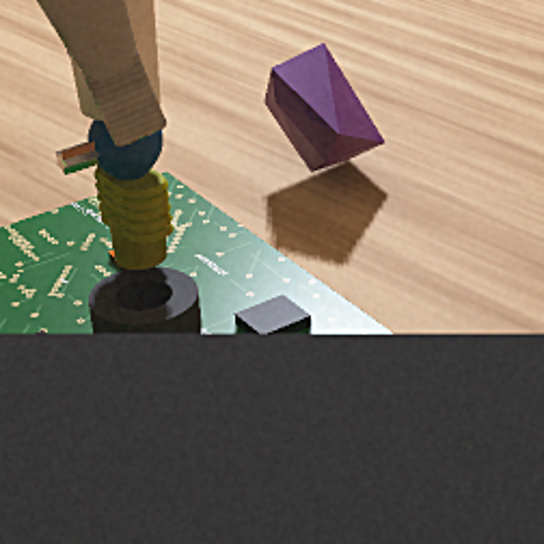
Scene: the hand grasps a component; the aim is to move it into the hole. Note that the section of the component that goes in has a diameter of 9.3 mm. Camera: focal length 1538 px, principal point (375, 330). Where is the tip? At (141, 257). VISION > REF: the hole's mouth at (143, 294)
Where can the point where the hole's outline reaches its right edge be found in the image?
(171, 291)

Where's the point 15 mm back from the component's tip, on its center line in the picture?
(130, 179)

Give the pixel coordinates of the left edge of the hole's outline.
(114, 298)

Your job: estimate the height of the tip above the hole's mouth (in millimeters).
2.4 mm

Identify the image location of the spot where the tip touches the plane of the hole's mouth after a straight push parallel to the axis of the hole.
(142, 269)

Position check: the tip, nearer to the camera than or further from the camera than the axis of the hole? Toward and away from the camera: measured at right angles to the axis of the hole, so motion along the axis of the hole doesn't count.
Further

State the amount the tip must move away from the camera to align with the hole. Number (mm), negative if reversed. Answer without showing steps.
-8.4
